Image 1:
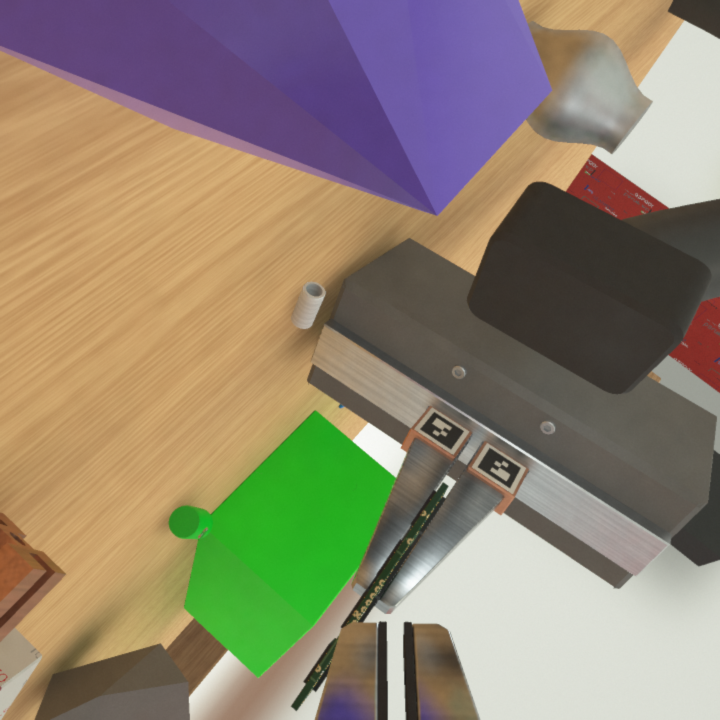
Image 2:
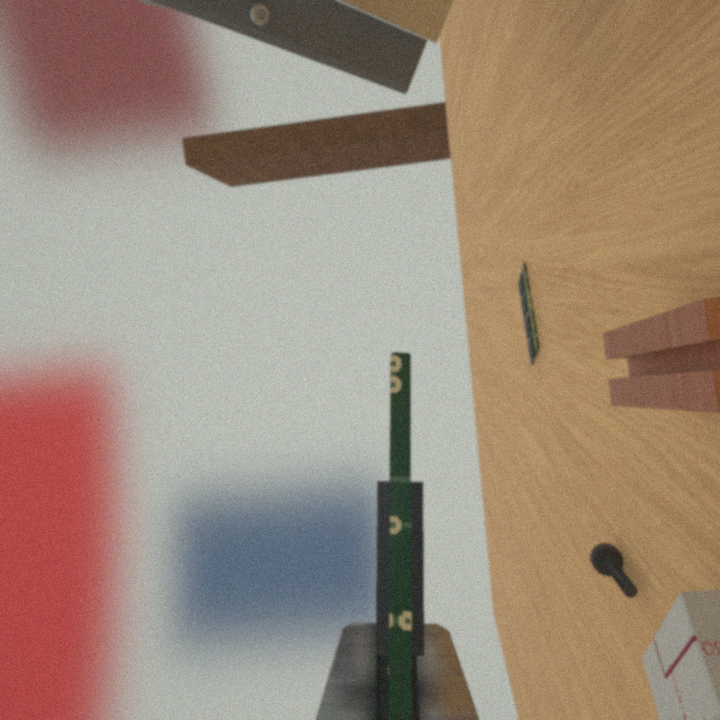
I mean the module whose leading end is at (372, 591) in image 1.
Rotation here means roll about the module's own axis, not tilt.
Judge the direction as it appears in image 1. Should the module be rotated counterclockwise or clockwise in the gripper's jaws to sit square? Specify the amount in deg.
counterclockwise, 1°

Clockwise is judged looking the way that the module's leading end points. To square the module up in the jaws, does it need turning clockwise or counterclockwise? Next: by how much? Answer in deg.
clockwise, 1°

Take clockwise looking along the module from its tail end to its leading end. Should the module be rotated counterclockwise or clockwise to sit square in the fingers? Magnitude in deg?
clockwise, 1°
